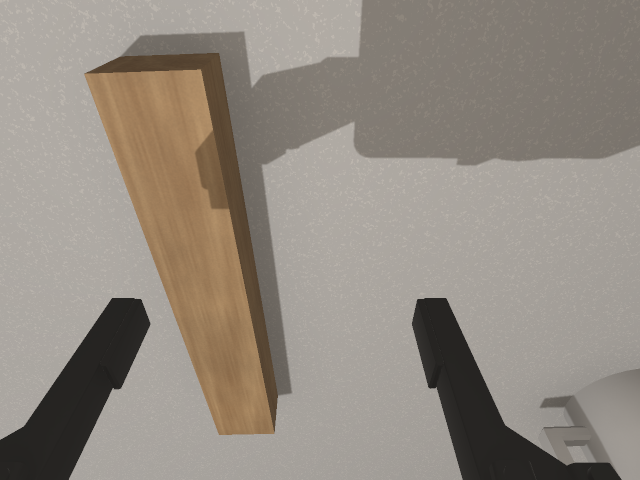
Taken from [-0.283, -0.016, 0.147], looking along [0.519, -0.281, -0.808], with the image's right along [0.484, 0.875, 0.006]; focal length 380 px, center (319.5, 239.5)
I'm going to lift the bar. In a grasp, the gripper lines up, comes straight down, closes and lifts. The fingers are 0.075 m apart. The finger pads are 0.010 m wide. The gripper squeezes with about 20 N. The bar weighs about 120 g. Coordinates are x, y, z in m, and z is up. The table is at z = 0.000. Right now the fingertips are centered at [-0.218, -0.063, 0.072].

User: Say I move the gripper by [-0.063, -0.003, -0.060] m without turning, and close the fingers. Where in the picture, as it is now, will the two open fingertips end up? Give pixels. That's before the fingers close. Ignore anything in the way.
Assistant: [66, 57] and [297, 58]

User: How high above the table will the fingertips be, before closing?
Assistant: 0.012 m

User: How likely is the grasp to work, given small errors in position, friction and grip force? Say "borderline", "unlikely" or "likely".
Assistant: borderline
